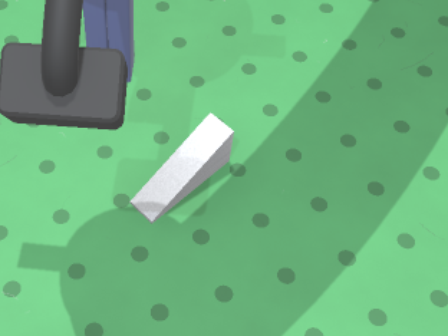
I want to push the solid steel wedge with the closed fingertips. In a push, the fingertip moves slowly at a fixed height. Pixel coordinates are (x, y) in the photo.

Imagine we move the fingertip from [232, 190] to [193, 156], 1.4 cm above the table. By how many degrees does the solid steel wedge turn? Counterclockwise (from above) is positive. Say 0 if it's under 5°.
32
